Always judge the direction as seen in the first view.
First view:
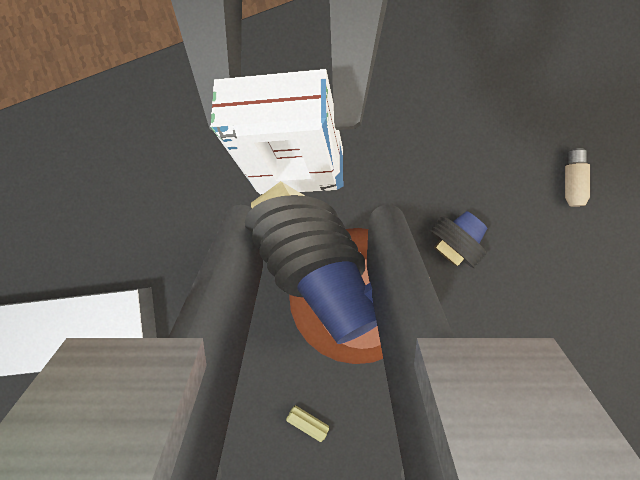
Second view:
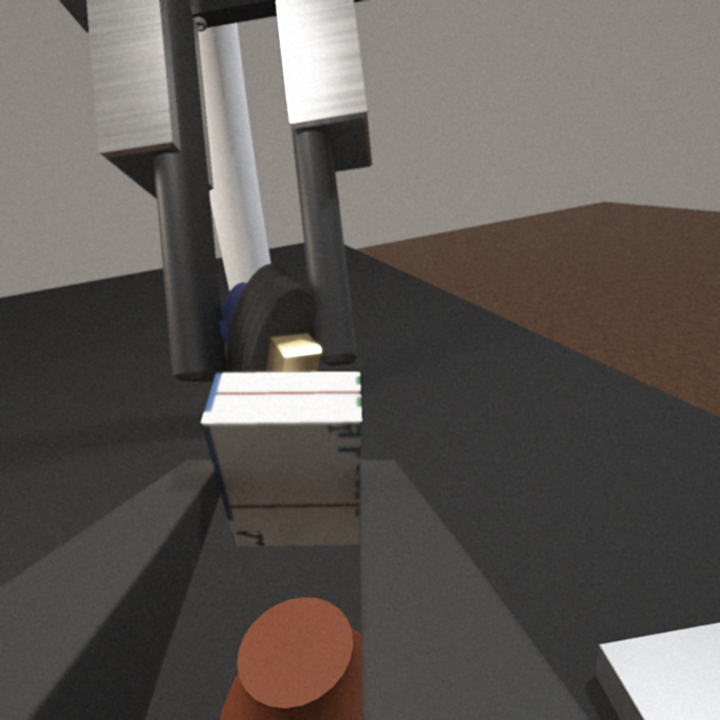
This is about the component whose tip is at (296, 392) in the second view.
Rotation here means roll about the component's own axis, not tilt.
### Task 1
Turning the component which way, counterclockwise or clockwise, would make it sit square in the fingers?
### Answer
Clockwise

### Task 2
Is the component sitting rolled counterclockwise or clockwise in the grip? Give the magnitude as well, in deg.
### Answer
23 degrees counterclockwise

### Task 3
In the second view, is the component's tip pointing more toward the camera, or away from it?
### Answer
Toward
